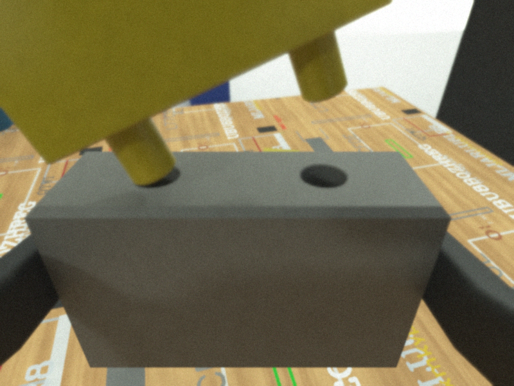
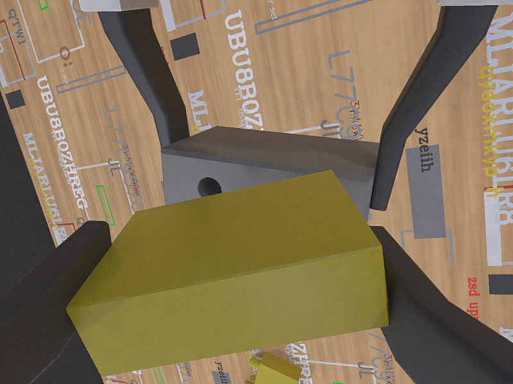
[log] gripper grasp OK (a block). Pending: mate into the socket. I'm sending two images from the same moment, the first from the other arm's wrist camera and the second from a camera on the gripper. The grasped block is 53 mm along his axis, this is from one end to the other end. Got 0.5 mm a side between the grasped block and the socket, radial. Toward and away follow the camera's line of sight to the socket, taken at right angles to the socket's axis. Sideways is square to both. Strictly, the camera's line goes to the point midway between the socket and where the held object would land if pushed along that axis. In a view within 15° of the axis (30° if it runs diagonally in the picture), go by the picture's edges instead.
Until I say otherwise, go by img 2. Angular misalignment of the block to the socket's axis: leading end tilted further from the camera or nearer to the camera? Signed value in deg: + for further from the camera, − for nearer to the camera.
15
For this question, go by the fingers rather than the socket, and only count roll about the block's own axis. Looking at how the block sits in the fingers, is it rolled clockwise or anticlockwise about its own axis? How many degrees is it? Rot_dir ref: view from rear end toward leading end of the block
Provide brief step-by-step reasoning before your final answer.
Across its leading end, its midline runs from [176, 215] to [306, 188]
Square in the fingers, that would run from [172, 200] to [307, 203]
So it's rolled about 14° anticlockwise
Answer: 14° anticlockwise
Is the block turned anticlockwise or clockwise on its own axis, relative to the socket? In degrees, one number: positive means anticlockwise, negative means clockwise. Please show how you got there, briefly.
Across its leading end, its midline runs from [176, 215] to [306, 188]
Matched to the socket, that would run from [172, 200] to [307, 203]
So it's rolled about 14° anticlockwise
Answer: 14
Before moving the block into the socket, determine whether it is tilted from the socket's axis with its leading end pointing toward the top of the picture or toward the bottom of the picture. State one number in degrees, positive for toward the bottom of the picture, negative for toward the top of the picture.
-16
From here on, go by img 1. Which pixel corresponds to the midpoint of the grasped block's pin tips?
[241, 132]
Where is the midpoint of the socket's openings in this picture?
[239, 175]
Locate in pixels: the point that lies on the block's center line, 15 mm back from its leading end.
[206, 54]
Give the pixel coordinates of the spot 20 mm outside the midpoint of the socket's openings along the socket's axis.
[236, 77]
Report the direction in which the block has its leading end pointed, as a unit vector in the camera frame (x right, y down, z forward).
[0.36, 0.78, 0.51]
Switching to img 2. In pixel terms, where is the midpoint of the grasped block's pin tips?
[240, 202]
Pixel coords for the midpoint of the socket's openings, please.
[253, 197]
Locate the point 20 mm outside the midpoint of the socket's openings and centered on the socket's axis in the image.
[229, 221]
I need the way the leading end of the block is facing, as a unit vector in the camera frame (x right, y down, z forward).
[-0.01, -0.37, 0.93]
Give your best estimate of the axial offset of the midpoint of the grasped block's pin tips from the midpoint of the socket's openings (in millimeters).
10.4
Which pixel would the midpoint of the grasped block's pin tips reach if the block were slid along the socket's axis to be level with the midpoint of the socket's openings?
[252, 191]
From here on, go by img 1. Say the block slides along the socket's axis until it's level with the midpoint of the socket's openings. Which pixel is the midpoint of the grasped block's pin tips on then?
[242, 180]
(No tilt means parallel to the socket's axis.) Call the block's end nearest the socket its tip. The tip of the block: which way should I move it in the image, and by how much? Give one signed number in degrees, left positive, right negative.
21°
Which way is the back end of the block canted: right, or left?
It's canted left.
